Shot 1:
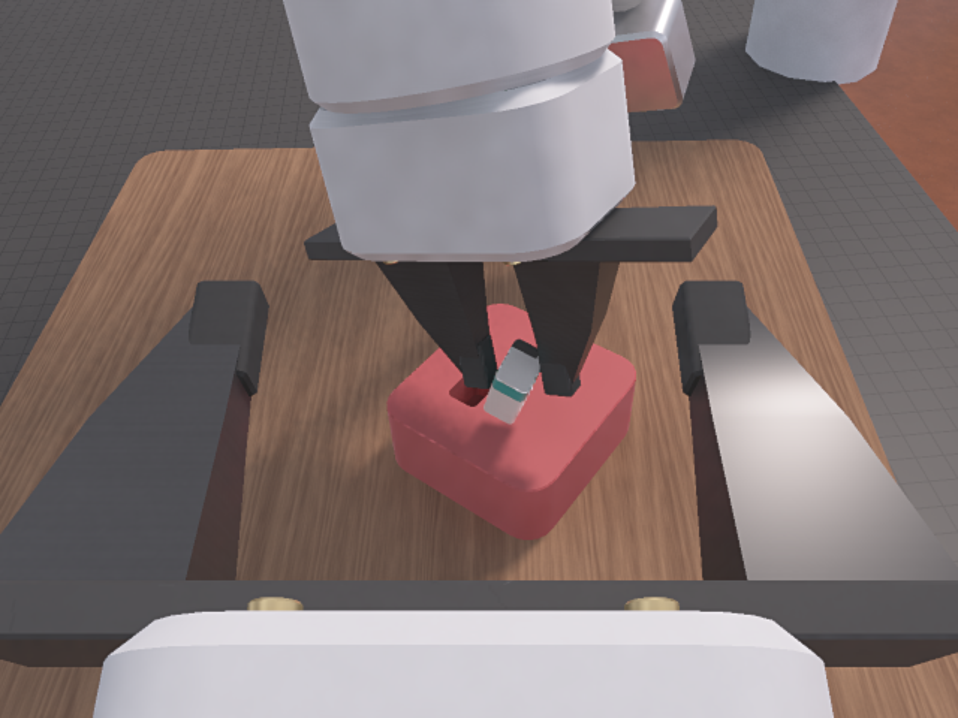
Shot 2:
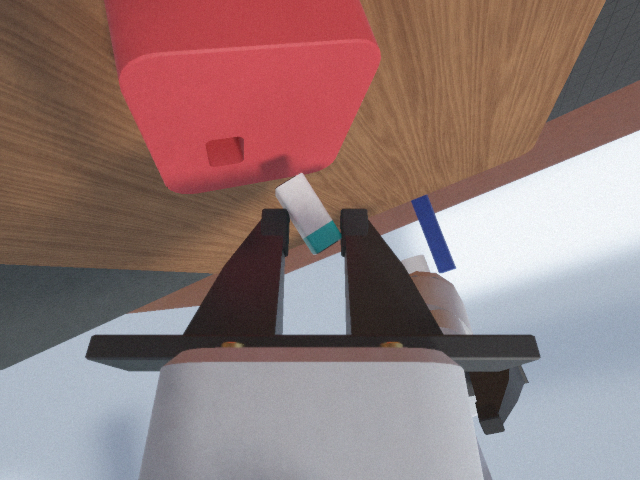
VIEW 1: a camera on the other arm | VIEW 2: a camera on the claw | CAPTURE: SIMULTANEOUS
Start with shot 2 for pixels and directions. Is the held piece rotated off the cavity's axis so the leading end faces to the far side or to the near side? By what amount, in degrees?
14° to the near side

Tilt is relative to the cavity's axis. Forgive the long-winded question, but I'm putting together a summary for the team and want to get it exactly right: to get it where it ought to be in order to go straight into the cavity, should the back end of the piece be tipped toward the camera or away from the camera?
Toward

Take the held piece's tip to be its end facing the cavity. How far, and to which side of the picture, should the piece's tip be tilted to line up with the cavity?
17° to the right

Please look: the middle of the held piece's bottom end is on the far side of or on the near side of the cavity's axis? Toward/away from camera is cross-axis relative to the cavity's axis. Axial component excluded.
far side

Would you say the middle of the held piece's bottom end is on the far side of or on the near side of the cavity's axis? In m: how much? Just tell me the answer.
0.0089 m to the far side

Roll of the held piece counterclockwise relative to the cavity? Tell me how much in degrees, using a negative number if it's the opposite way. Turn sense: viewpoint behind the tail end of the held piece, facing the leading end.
10

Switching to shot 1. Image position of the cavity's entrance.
[474, 386]

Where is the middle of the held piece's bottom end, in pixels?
[507, 398]

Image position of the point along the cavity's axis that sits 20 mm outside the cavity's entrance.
[471, 342]

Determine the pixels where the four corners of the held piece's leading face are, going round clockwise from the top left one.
[503, 371], [532, 387], [512, 426], [481, 410]

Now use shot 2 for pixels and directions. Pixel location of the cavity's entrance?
[226, 152]

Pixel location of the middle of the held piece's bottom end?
[287, 184]

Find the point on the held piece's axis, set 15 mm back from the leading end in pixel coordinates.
[312, 222]

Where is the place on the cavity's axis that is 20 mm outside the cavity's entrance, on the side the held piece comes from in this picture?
[241, 211]

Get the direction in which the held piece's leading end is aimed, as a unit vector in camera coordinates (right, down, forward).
[-0.54, -0.84, -0.03]

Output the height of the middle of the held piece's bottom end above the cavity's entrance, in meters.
0.0111

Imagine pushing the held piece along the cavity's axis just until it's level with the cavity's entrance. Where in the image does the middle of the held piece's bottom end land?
[279, 154]

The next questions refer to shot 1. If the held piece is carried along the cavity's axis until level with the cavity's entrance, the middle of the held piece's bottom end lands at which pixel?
[507, 422]

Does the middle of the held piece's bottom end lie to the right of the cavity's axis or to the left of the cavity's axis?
right
